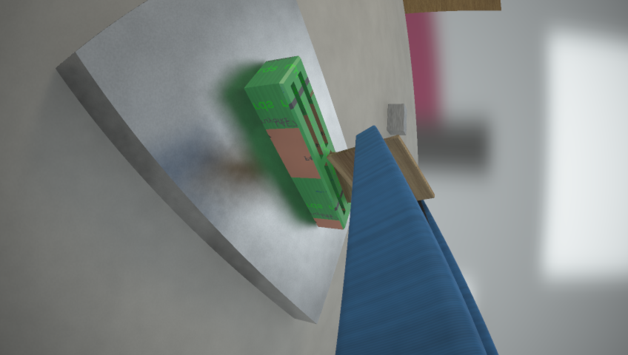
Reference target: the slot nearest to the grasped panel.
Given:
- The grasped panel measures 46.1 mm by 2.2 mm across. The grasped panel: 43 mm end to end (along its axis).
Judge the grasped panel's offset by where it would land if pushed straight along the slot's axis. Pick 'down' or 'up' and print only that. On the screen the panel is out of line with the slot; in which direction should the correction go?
down
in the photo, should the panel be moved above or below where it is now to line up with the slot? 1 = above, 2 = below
2
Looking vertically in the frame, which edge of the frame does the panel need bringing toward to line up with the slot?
The bottom edge
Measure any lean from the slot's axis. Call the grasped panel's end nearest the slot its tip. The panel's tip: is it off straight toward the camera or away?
Away, by 16.2°.
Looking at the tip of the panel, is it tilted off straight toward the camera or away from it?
Away
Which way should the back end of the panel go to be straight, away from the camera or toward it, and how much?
Away from the camera, 16.2 degrees.
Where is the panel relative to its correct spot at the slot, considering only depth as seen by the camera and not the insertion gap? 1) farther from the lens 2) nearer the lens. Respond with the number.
2
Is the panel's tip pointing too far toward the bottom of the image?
Yes
